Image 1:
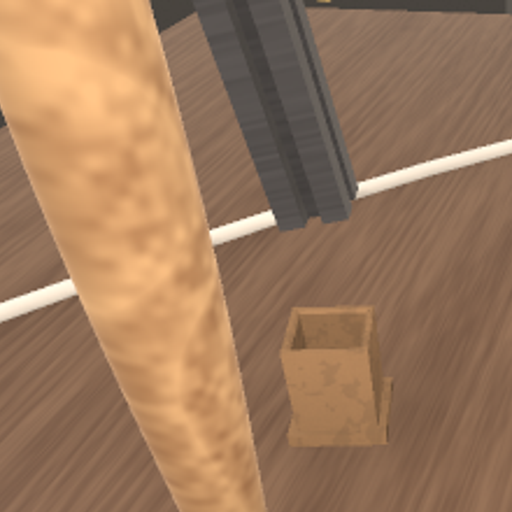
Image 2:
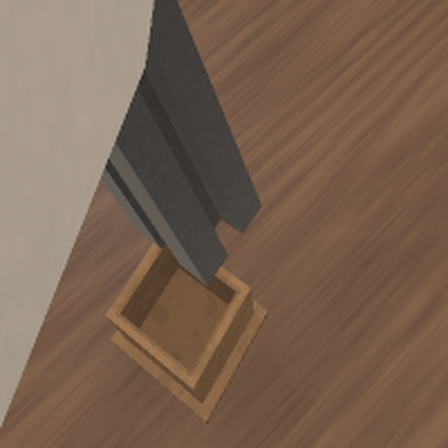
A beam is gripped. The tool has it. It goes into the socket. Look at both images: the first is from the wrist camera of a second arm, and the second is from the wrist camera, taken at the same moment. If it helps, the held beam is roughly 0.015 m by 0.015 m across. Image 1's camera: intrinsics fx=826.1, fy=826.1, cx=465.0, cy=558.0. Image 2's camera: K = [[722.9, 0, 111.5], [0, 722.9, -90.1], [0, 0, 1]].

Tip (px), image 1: (320, 209)
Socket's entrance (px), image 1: (328, 328)
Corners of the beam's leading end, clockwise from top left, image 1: (293, 200), (358, 188), (348, 219), (279, 232)
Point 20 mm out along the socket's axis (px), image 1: (314, 242)
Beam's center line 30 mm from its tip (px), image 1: (267, 53)
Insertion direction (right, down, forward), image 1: [0.03, 0.69, 0.73]
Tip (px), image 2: (198, 217)
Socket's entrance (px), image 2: (177, 301)
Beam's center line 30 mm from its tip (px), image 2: (147, 127)
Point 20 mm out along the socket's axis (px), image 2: (164, 273)
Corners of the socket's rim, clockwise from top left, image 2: (167, 239), (236, 290), (189, 371), (119, 312)
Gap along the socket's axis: 22.6 mm
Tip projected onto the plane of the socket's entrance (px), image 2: (208, 255)
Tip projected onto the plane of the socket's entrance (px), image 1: (335, 306)

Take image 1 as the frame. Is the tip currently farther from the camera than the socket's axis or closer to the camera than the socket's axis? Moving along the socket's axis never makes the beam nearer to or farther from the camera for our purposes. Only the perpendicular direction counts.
Farther

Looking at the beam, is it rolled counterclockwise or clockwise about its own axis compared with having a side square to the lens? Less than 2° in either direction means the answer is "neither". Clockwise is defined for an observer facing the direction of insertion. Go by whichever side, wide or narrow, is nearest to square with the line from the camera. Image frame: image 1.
Clockwise

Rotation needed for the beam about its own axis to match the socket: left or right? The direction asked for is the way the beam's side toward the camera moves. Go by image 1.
Right

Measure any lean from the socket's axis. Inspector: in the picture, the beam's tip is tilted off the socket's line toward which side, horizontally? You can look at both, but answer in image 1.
Right

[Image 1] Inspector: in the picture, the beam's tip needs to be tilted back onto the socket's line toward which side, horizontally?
Left

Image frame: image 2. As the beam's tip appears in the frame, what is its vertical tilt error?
Tip tilted down

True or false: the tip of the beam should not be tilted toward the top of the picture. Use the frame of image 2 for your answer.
False
